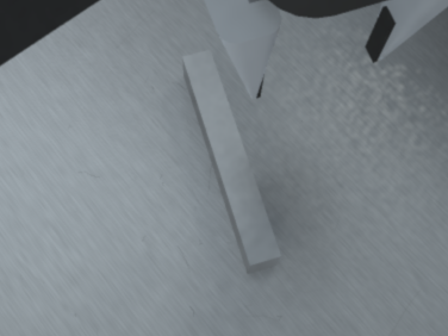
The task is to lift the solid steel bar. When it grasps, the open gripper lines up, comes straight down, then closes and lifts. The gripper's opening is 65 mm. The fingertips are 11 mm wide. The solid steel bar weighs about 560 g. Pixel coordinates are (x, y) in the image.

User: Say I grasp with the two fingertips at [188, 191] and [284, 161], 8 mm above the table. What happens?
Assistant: It's held firmly, and lifts cleanly.
